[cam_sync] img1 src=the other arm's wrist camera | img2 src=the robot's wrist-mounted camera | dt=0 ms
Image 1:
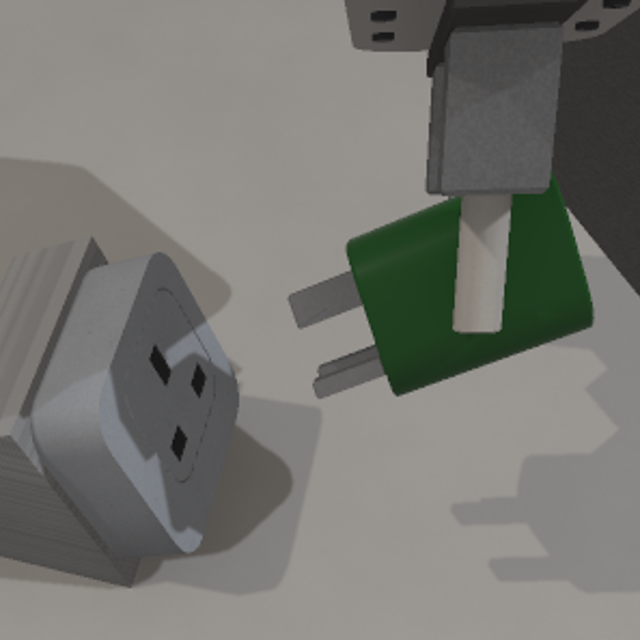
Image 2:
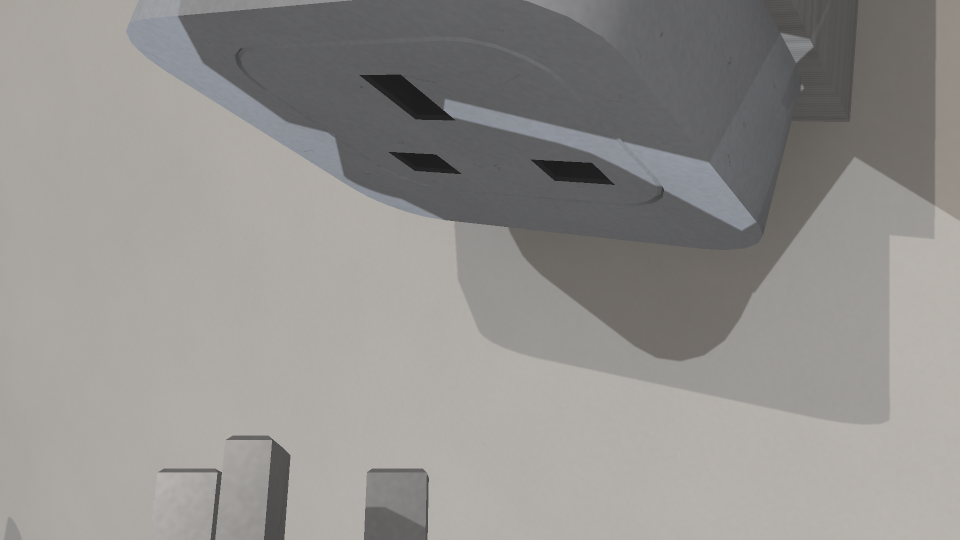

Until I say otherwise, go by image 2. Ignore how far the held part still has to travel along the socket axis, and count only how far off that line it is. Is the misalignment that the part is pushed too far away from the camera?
No
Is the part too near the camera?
Yes
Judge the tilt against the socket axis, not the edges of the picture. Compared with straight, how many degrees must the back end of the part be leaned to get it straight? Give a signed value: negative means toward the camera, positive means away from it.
+12°
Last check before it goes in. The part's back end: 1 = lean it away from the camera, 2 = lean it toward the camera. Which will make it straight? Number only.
1
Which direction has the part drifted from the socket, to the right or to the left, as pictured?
It has drifted to the left.
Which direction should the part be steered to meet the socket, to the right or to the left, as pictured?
It should be steered to the right.
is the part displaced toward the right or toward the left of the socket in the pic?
toward the left
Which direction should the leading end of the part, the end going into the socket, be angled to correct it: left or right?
right
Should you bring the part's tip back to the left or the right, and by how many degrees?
The right, 15°
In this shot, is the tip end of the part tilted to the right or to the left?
It's tilted to the left.
